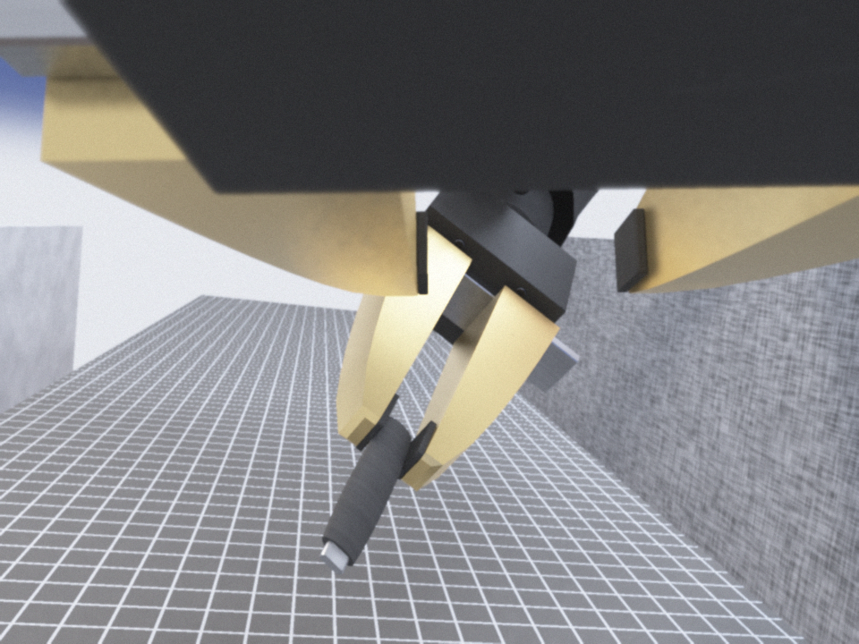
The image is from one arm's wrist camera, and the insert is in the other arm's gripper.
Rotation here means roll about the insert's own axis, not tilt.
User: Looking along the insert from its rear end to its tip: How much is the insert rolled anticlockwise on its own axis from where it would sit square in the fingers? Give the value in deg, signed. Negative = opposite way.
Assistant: 11
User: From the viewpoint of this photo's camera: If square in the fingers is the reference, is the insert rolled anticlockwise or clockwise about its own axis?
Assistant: clockwise
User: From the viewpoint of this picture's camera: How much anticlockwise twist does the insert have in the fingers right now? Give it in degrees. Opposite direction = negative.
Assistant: -11
